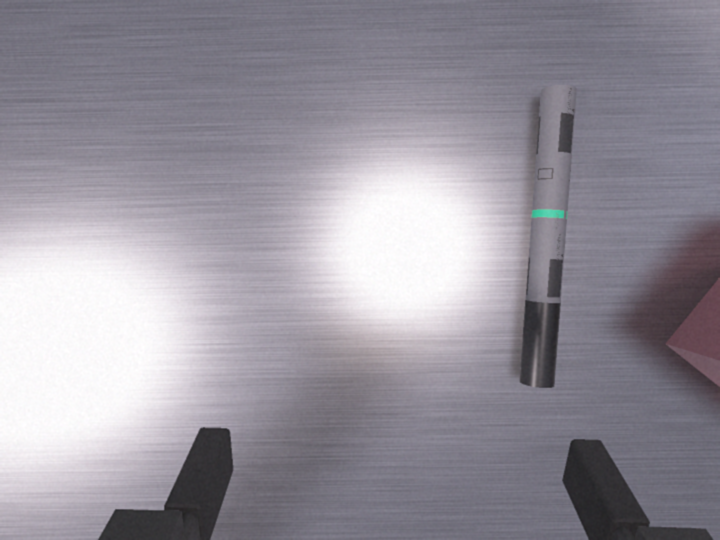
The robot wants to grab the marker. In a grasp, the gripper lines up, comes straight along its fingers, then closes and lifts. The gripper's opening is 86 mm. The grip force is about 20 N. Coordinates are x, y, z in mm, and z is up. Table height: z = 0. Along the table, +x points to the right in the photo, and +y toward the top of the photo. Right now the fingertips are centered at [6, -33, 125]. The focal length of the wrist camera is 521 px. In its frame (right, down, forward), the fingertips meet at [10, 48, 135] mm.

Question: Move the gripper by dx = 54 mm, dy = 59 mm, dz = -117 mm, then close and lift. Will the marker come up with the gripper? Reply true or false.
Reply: true
